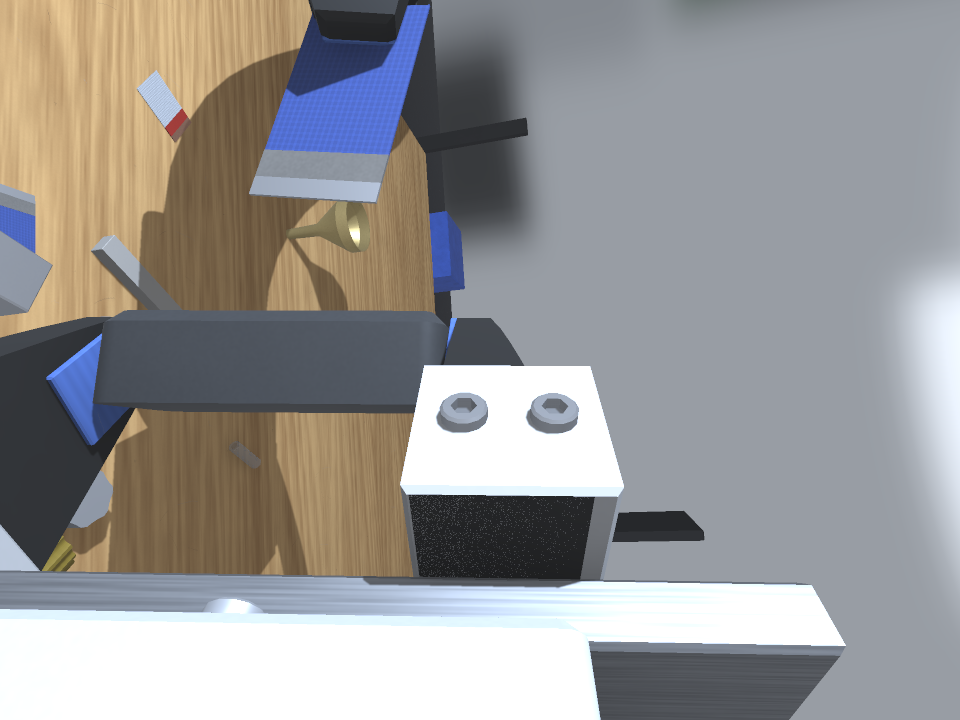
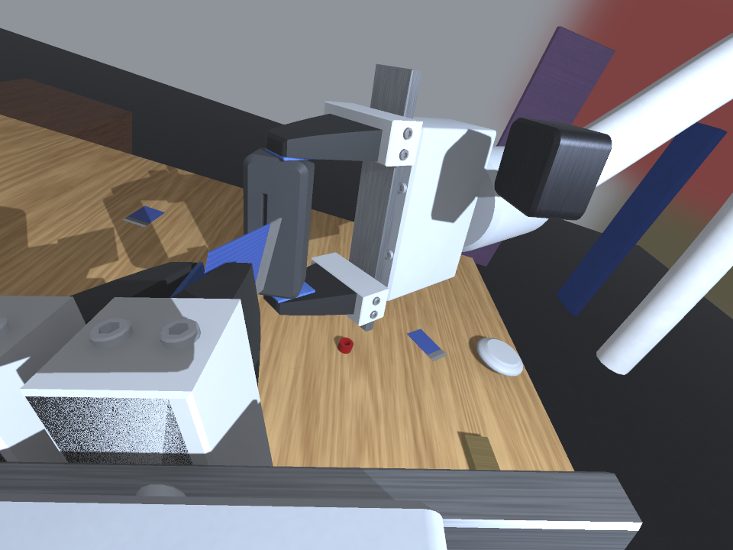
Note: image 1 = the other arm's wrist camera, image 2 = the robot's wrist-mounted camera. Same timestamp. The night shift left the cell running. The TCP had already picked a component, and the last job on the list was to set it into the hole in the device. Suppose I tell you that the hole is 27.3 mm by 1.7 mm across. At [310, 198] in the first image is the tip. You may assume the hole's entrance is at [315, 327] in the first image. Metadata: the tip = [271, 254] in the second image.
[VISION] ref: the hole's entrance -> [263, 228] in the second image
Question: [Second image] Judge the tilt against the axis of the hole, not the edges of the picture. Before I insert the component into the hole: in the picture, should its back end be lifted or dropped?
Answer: Dropped
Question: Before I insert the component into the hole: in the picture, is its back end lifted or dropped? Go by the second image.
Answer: Lifted
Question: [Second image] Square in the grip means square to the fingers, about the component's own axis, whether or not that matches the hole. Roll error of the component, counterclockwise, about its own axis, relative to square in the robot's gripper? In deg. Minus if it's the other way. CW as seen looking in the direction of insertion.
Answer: -18.0
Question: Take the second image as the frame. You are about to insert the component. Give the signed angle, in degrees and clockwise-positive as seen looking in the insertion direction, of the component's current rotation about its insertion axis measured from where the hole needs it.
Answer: +9.5°
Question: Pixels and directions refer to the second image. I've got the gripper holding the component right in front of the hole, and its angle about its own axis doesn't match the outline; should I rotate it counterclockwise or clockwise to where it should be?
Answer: Rotate it 9.5° counterclockwise.
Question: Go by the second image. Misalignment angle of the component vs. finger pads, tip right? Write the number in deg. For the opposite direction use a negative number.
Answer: 5.9
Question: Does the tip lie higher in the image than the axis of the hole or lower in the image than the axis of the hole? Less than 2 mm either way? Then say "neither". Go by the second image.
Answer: neither
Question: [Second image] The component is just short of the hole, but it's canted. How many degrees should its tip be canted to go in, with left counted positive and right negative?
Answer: +3.9°
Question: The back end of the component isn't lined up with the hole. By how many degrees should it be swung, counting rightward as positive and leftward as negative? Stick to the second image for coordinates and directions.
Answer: +3.9°
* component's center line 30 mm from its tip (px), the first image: [351, 68]
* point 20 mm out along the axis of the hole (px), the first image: [321, 231]
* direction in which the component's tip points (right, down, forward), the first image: [-0.19, 0.95, -0.25]
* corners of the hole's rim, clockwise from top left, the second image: [262, 193], [266, 194], [265, 260], [261, 259]
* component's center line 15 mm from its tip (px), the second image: [253, 267]
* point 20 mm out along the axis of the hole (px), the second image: [247, 249]
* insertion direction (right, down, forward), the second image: [0.05, -0.47, 0.88]
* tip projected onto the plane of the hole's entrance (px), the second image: [287, 230]
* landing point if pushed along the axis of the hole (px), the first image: [302, 316]
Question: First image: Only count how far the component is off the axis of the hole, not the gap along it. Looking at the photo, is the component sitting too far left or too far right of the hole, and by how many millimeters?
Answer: Too far left, 2.4 mm
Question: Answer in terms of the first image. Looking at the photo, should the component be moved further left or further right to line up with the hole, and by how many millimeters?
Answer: Further right, 2.4 mm
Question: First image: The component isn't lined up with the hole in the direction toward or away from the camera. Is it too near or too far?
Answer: Too near
